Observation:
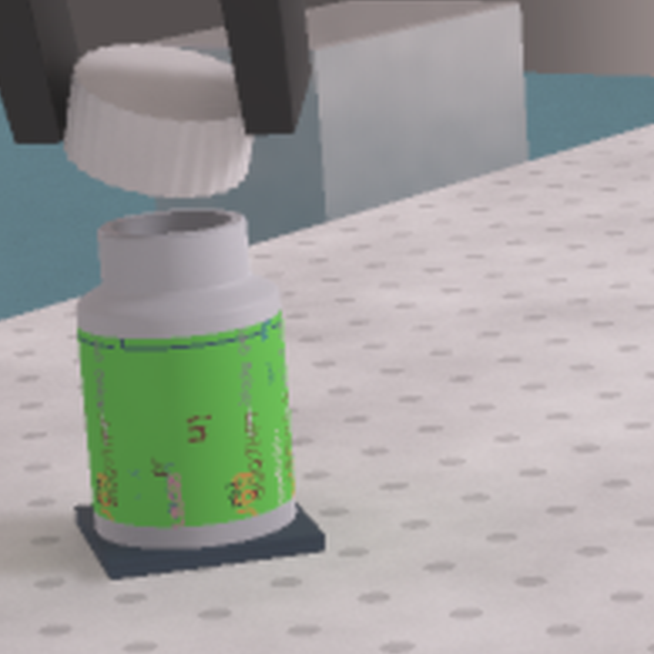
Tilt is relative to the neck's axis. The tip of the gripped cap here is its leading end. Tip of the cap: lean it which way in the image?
Right

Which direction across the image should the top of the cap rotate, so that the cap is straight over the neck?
Left

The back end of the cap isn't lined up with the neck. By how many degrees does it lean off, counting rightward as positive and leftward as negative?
+12°

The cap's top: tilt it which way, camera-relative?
Away from the camera.

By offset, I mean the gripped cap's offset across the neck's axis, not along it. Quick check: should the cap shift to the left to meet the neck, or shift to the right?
It should shift to the right.

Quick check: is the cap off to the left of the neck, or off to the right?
It's off to the left.

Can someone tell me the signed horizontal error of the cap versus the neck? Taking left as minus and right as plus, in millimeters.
-1.8 mm
